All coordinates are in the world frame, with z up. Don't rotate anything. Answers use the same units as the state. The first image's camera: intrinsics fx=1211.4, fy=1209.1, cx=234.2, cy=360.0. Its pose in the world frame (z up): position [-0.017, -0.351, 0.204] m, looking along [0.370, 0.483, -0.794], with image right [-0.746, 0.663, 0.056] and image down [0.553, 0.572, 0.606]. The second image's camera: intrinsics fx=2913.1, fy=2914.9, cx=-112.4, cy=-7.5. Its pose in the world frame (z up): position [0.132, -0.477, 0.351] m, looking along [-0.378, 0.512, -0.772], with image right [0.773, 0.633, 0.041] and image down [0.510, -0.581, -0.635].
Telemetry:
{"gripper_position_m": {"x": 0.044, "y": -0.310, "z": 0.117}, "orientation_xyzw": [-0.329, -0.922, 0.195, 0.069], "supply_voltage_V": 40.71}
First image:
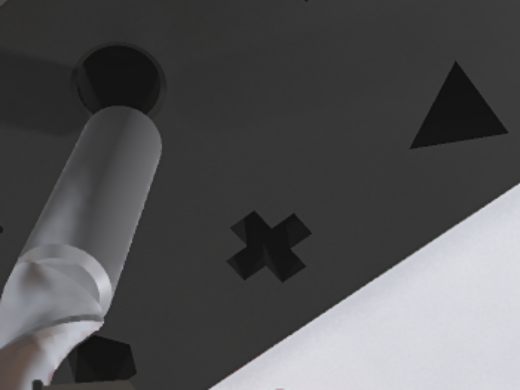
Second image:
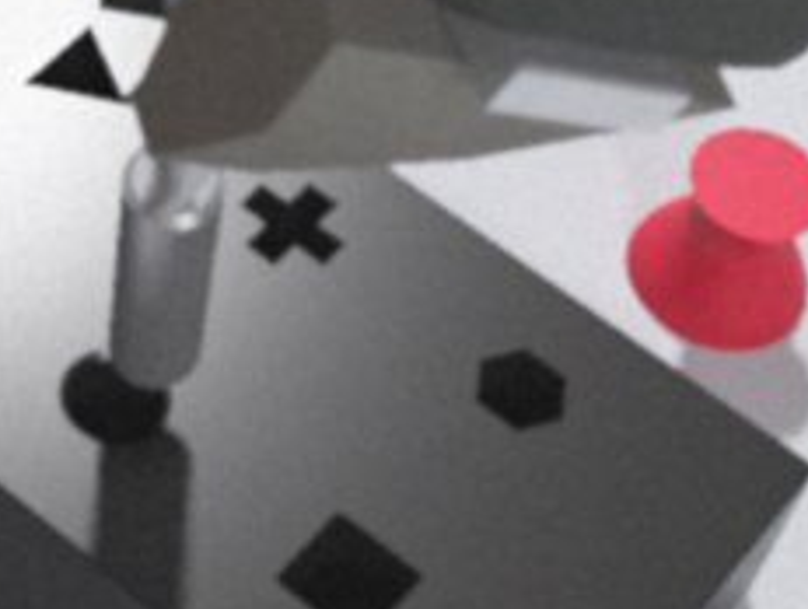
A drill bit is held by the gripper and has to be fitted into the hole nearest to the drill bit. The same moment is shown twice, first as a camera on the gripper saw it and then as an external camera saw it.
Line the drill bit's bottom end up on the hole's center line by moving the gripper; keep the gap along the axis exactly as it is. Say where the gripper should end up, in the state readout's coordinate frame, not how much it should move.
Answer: {"x": 0.042, "y": -0.313, "z": 0.117}
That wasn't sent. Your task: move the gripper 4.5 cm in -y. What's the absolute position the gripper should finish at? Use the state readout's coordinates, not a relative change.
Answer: {"x": 0.044, "y": -0.355, "z": 0.117}
